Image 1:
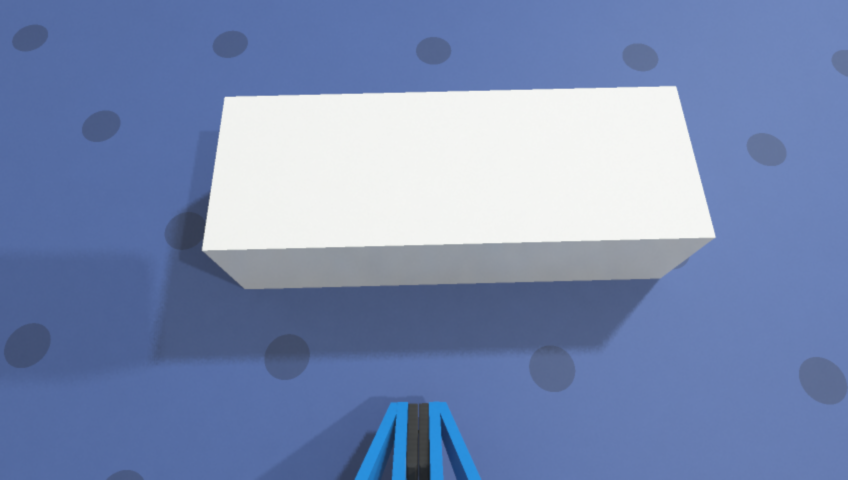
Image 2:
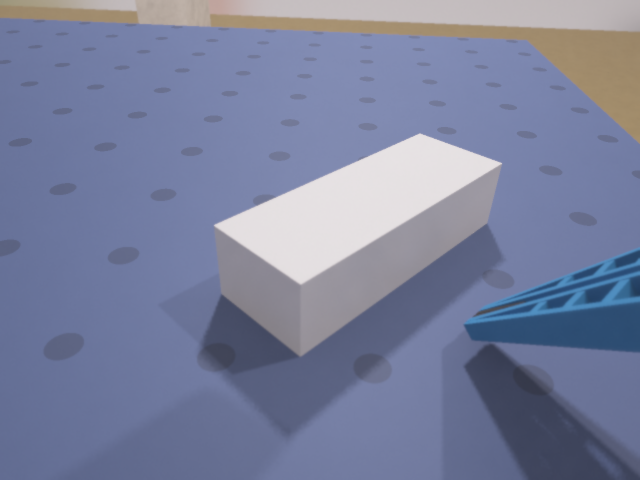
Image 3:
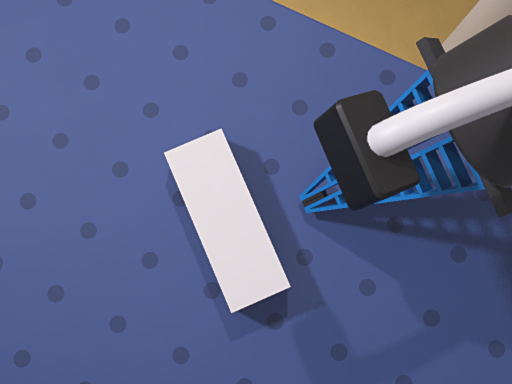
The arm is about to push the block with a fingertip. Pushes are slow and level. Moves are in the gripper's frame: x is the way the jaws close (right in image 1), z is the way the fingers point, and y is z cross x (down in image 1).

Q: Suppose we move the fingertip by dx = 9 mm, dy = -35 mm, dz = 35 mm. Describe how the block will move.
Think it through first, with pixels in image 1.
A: The push goes from (418, 411) to (451, 213).
In image 1, it goes mostly up.
The center of mass is at (452, 191). Projected to the push's height, it's at (450, 204).
The push's line passes through the center of mass.
Pushing up, through the center of mass, slides it with almost no turn.
Answer: It slides along with almost no turn.

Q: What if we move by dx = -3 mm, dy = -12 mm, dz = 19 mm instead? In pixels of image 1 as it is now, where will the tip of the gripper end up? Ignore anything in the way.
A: (407, 321)
